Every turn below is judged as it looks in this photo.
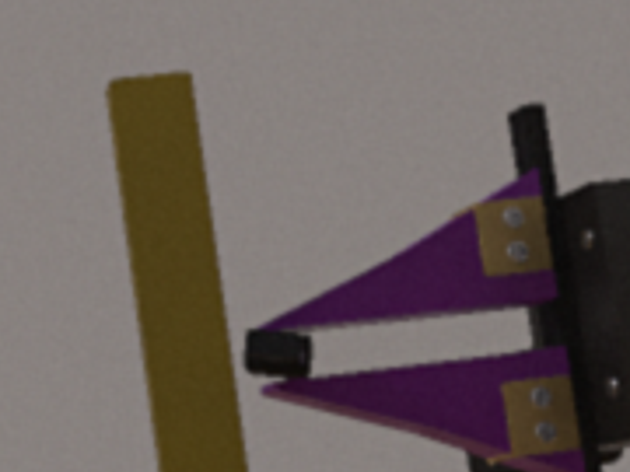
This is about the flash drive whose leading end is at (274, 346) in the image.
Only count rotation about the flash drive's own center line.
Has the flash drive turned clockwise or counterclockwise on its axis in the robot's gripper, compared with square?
clockwise
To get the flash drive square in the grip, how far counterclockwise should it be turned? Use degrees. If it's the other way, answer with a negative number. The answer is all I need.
15
